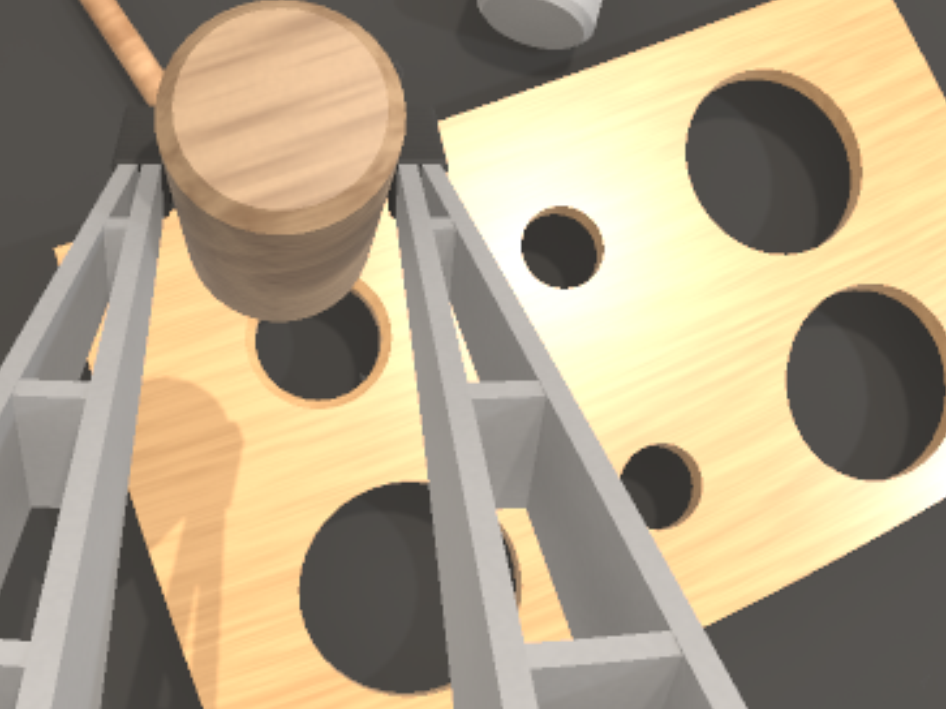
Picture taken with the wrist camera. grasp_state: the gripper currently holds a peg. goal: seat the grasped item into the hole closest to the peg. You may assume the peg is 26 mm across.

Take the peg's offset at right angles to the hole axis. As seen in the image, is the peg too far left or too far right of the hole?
Too far left

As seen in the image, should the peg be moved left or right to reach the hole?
Right
